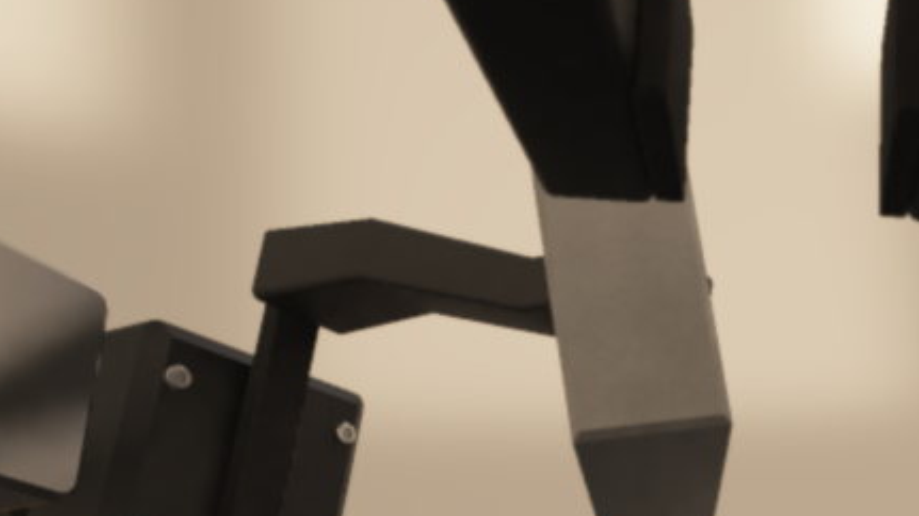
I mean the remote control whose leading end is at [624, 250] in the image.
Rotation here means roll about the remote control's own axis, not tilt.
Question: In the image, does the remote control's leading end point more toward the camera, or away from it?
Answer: toward
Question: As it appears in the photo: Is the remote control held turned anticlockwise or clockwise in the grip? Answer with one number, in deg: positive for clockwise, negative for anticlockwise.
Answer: -16
